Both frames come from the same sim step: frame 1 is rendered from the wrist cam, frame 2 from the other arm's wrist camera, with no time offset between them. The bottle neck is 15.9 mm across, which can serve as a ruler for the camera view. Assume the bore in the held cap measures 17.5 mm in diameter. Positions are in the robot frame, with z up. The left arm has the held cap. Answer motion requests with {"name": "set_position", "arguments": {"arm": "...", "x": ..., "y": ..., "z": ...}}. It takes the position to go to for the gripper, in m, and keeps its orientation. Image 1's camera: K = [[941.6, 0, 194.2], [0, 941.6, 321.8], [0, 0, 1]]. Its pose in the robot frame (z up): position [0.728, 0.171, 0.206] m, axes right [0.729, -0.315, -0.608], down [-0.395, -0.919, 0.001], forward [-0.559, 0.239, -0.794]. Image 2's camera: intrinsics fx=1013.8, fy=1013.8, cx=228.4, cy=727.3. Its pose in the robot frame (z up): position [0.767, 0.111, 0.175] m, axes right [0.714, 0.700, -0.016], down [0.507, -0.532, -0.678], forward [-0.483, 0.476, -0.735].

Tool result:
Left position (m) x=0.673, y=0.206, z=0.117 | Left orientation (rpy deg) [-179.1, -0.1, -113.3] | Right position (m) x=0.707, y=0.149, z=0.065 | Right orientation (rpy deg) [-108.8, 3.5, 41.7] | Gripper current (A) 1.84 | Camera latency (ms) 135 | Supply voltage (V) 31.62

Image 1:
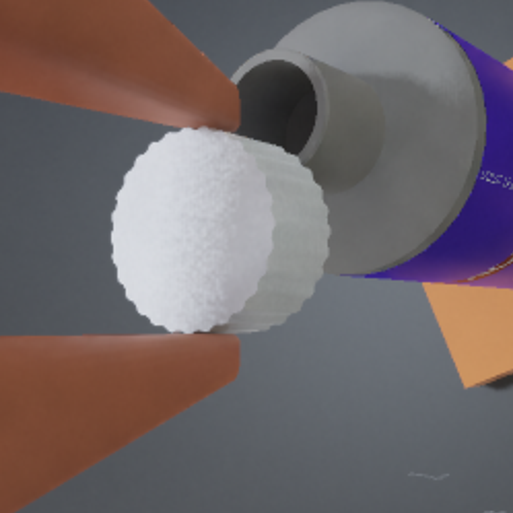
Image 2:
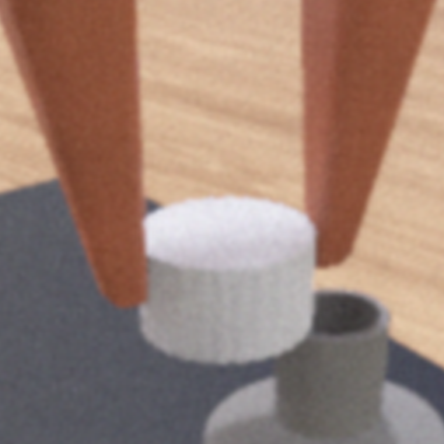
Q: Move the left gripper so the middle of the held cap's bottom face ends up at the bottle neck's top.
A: {"name": "set_position", "arguments": {"arm": "left", "x": 0.682, "y": 0.218, "z": 0.117}}
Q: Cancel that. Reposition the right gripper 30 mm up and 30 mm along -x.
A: {"name": "set_position", "arguments": {"arm": "right", "x": 0.677, "y": 0.149, "z": 0.095}}
